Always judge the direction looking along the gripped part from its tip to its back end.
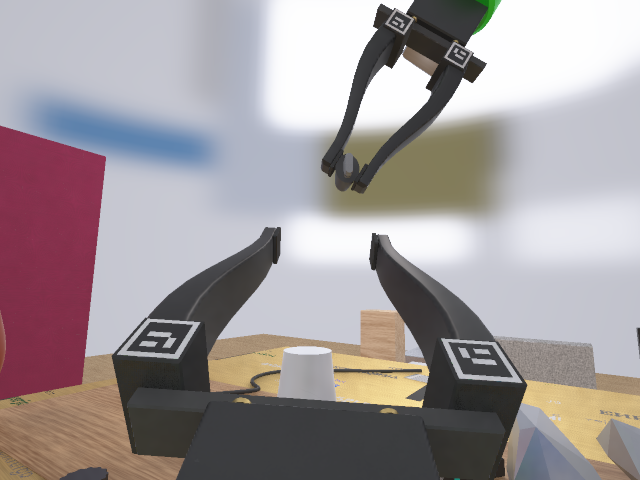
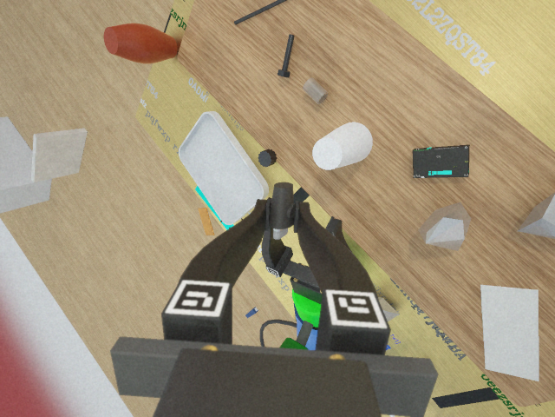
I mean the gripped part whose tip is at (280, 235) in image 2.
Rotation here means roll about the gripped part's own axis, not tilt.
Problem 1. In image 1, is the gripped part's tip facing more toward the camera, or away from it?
toward

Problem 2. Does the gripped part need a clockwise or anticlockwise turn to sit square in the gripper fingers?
clockwise

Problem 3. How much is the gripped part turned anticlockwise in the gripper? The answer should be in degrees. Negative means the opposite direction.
+31
